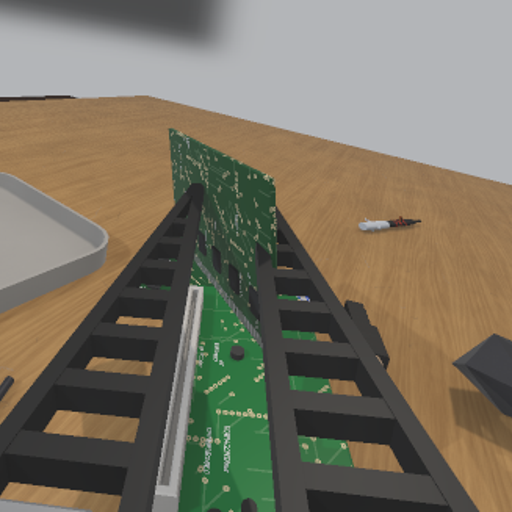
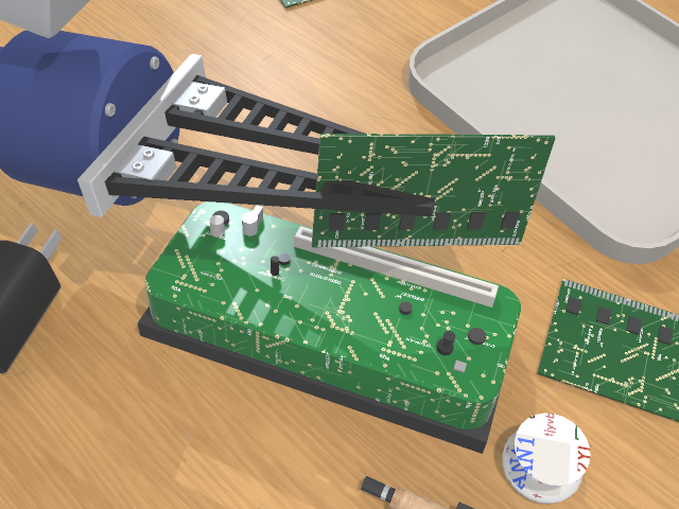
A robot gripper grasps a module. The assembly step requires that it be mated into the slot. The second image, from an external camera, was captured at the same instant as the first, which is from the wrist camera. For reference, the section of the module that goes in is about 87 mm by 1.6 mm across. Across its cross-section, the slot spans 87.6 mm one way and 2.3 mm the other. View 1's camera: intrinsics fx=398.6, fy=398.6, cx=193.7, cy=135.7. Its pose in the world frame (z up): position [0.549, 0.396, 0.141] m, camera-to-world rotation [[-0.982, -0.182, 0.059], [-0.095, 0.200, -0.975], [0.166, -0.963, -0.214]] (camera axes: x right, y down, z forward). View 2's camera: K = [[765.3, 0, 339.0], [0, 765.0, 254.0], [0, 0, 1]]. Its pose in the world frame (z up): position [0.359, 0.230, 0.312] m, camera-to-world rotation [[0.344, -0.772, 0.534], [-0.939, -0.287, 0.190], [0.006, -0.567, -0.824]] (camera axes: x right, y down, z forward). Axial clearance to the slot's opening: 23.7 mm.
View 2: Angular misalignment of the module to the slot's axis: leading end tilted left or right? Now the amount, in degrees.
Left, 1°

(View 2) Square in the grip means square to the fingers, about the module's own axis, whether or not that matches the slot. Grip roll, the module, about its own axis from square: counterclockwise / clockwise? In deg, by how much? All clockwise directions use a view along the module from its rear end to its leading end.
Counterclockwise, 26°

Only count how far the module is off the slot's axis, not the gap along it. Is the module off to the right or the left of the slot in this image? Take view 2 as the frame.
The right

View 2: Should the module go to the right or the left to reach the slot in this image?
The left

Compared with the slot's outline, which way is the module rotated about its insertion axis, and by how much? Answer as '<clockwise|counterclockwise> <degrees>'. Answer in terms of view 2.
counterclockwise 26

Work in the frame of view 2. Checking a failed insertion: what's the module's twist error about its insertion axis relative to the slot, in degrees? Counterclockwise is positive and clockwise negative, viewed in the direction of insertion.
26°

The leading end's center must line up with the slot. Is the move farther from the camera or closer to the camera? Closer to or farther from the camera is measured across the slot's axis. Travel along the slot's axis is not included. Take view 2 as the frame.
Farther

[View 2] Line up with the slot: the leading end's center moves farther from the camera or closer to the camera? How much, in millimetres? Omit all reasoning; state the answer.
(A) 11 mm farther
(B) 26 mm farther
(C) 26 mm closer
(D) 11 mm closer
A

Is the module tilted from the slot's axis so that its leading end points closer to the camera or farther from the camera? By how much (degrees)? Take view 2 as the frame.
Closer, 5°

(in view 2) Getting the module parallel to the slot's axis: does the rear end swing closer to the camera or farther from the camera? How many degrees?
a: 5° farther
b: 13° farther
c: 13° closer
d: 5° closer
d
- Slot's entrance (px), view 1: [184, 357]
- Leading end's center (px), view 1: [214, 285]
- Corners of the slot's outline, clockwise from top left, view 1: [193, 290], [197, 290], [169, 477], [161, 476]
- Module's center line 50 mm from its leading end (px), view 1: [207, 156]
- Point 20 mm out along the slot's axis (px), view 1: [185, 308]
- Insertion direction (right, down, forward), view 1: [-0.02, 0.98, 0.20]
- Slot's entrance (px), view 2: [394, 260]
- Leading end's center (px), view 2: [417, 245]
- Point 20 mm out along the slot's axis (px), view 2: [399, 228]
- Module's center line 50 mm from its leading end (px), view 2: [438, 143]
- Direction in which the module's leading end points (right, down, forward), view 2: [-0.08, 0.73, 0.68]
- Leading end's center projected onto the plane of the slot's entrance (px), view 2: [410, 282]
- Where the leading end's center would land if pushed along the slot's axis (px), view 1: [212, 340]
